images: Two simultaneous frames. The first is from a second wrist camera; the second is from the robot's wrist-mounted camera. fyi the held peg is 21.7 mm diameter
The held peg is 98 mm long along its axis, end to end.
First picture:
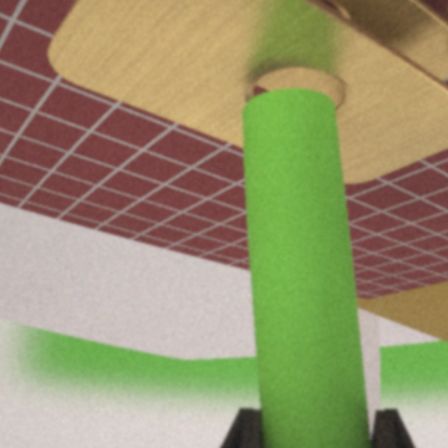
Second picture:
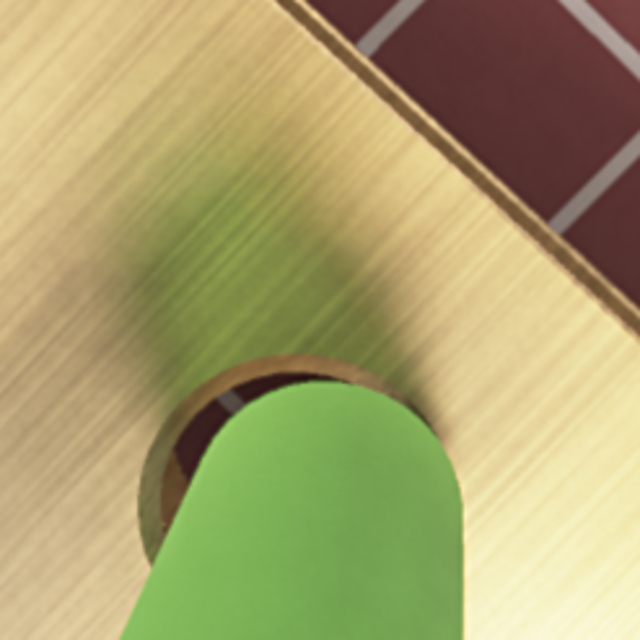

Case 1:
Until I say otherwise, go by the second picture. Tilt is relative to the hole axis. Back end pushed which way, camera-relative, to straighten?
Away from the camera.
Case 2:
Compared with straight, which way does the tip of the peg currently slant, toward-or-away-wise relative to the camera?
Away from the camera
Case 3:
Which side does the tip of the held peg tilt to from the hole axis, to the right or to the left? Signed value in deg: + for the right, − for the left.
+5
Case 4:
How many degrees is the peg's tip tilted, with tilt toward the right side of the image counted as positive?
5°
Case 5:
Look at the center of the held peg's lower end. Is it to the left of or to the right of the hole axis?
right
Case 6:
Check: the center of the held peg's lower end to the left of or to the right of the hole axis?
right
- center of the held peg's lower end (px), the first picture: [288, 111]
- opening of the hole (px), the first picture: [299, 99]
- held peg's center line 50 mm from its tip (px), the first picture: [306, 328]
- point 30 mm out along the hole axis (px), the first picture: [296, 218]
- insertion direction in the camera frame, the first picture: [0.01, -0.93, 0.36]
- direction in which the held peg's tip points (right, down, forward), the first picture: [-0.09, -0.95, 0.29]
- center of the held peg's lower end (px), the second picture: [327, 517]
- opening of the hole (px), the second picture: [295, 508]
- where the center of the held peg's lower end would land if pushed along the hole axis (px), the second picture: [325, 503]
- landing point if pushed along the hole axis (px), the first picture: [289, 100]
